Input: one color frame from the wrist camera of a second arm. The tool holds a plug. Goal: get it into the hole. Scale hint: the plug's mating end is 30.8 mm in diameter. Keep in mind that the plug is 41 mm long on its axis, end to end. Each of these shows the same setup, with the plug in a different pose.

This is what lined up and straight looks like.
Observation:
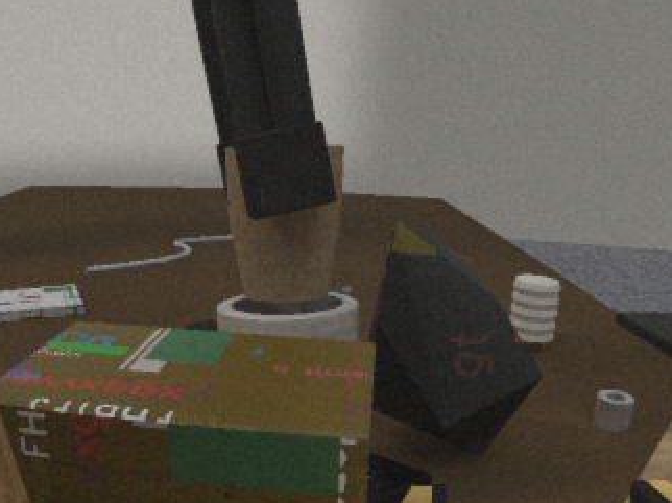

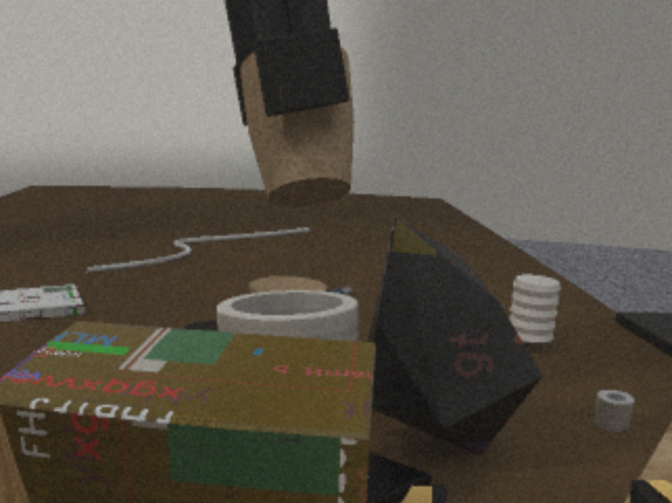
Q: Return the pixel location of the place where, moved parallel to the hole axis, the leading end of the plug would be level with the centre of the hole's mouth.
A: (311, 299)
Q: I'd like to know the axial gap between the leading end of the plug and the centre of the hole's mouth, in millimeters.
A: 30.3

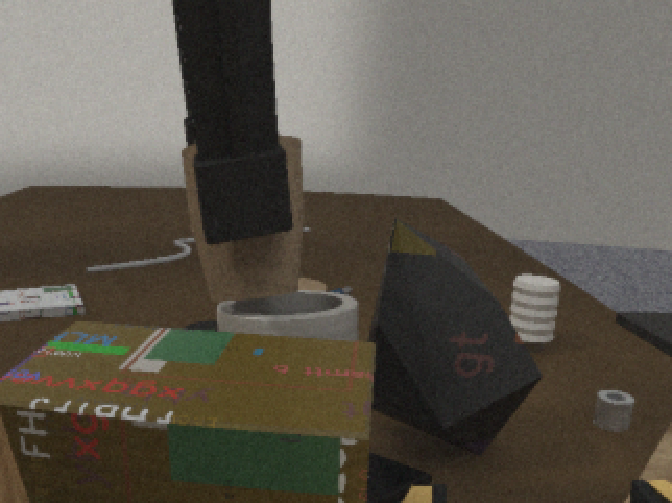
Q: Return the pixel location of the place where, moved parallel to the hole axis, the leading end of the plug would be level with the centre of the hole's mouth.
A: (255, 308)
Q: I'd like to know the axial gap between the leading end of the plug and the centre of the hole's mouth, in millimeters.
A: 3.5

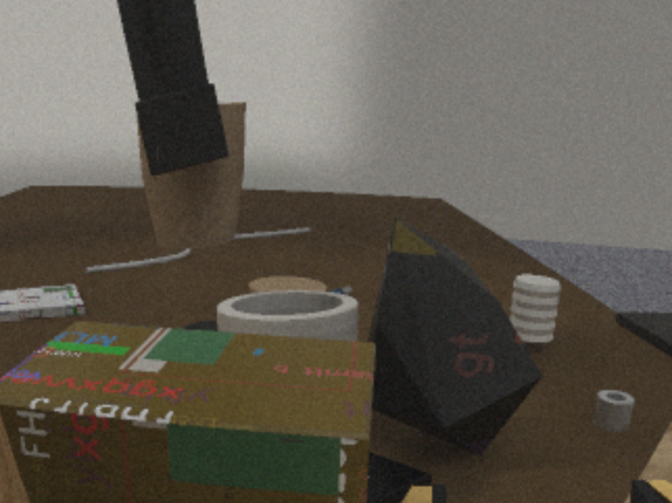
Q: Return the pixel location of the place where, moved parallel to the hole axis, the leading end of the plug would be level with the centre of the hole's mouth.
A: (198, 293)
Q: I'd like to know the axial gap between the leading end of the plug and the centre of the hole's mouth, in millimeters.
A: 16.3

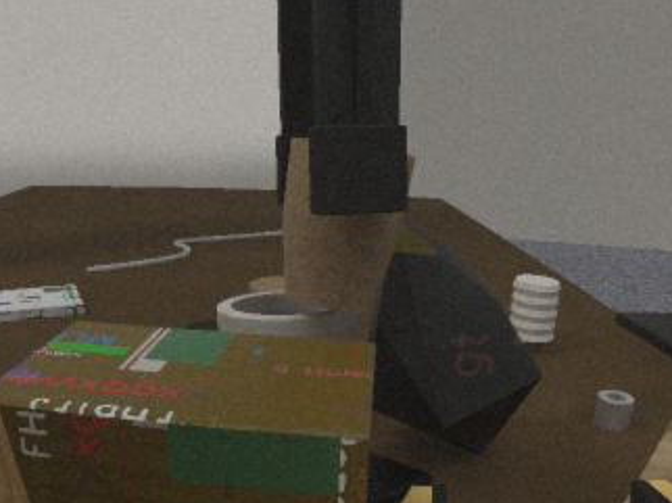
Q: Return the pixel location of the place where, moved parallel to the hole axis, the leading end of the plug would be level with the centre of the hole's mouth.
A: (329, 310)
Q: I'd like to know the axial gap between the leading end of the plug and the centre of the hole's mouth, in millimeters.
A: 2.3

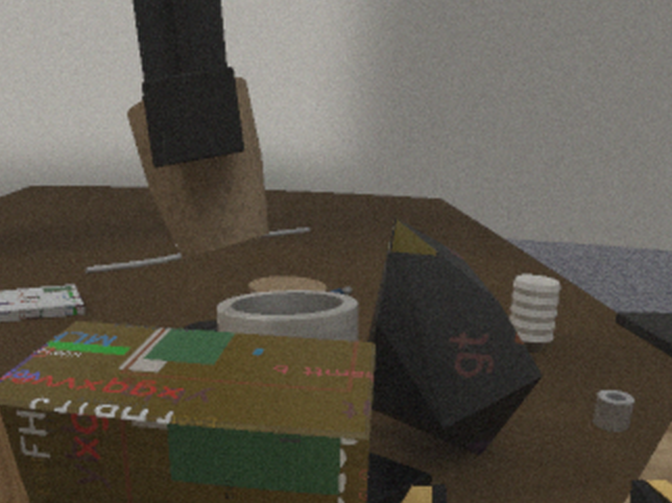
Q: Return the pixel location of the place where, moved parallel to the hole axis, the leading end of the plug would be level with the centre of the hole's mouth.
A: (228, 312)
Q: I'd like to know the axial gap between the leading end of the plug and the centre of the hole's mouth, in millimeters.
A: 17.6
